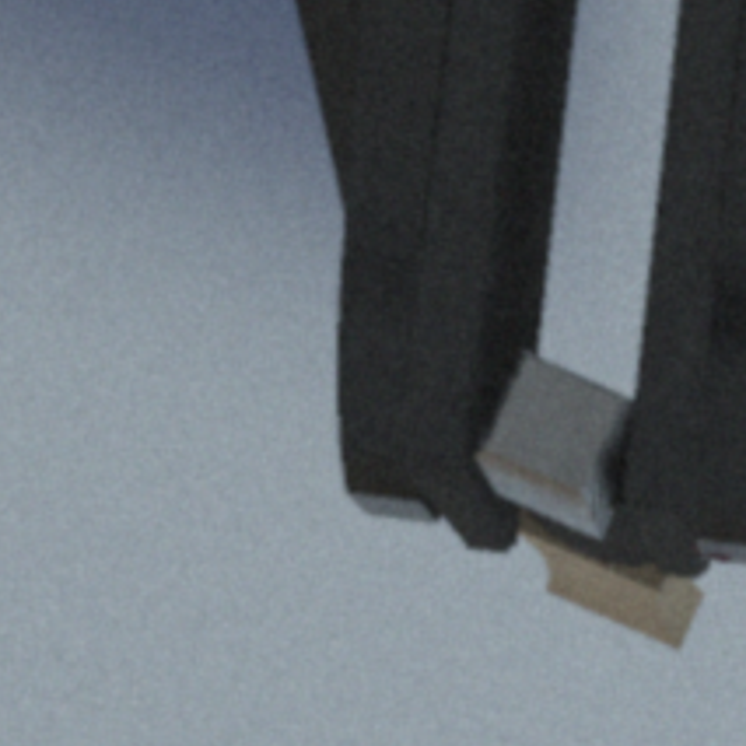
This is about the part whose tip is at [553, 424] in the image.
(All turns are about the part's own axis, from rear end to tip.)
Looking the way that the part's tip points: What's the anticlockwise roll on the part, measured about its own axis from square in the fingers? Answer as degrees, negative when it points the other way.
+17
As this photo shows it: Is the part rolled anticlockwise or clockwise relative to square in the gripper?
Clockwise
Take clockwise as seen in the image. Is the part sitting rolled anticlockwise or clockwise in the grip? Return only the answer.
Clockwise
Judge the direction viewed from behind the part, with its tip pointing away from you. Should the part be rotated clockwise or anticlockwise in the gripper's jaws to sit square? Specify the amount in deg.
Clockwise, 17°
